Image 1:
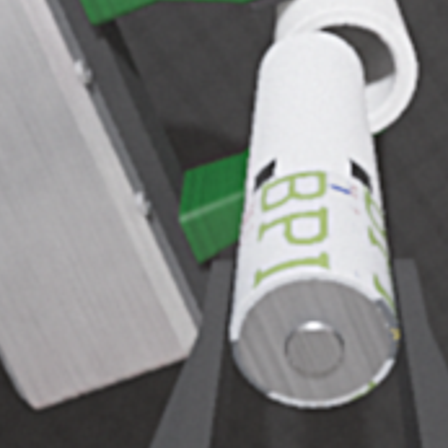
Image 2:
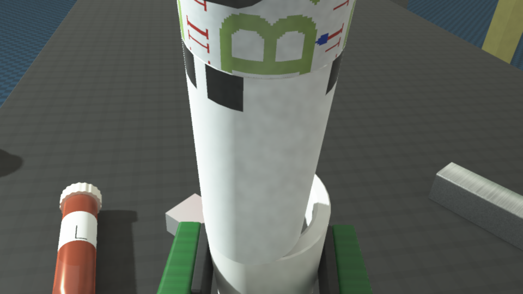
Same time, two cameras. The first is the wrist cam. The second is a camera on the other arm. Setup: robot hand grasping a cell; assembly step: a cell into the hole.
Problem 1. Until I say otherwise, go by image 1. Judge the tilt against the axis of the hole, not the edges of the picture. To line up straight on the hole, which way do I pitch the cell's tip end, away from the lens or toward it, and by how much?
Away from the lens, 3°
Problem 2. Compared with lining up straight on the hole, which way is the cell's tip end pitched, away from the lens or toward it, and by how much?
Toward the lens, 3°
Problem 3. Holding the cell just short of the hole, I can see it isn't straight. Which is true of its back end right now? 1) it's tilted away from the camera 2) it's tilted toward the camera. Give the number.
1
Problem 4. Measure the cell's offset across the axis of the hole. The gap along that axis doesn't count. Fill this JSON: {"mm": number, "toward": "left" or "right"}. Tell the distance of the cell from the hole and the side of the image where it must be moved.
{"mm": 7, "toward": "right"}
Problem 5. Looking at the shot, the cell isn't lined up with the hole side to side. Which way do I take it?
Right
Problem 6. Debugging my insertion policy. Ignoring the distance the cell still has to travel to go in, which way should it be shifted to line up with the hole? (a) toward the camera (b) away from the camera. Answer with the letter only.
b
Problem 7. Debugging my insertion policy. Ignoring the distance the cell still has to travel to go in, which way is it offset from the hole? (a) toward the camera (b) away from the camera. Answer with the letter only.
a
